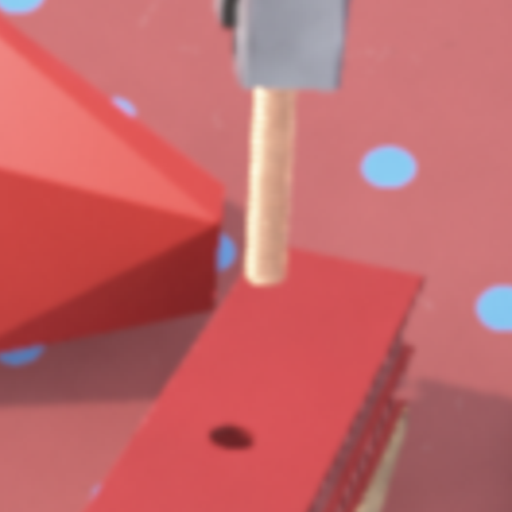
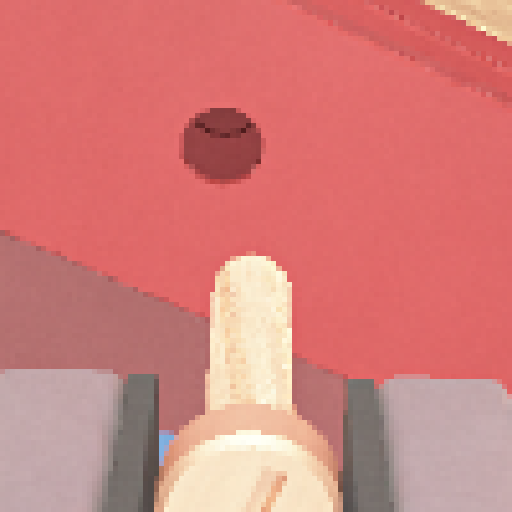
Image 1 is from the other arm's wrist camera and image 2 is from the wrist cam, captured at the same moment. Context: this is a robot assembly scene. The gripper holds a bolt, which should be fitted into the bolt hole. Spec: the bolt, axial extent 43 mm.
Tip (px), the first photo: [265, 276]
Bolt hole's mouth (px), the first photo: [232, 437]
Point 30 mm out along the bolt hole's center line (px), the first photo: [250, 265]
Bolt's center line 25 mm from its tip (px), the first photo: [274, 122]
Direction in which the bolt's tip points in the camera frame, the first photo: [-0.04, 0.87, 0.50]
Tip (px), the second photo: [251, 288]
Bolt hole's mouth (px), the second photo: [222, 146]
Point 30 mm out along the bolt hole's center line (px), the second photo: [216, 268]
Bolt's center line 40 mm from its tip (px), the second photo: [249, 505]
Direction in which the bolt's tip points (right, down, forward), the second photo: [-0.02, -0.38, 0.92]
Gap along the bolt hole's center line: 26.7 mm
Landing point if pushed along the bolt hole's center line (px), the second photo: [252, 178]
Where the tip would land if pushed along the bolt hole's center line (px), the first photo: [248, 428]

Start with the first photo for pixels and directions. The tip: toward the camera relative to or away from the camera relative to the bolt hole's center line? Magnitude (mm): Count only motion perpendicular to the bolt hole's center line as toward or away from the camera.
Away, 3.3 mm

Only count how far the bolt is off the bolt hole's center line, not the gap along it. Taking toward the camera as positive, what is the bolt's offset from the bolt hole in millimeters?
-3.3 mm

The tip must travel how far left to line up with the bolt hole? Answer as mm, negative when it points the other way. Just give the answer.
2.4

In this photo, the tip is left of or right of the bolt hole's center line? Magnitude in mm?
Right, 2.4 mm

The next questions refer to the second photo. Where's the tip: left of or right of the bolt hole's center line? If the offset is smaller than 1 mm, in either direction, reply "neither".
Right
